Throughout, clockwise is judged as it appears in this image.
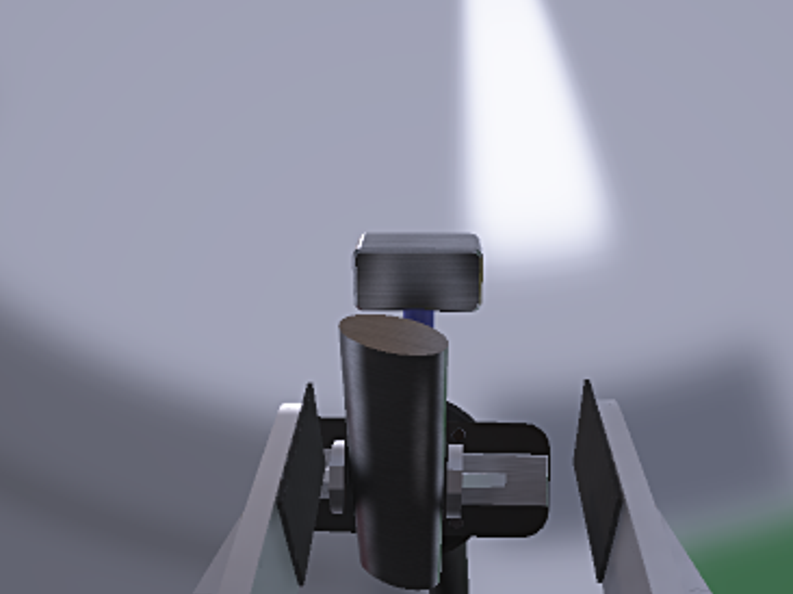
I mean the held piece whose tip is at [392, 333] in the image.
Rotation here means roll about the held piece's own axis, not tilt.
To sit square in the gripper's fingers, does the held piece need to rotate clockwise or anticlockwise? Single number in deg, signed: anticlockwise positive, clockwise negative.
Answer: 22
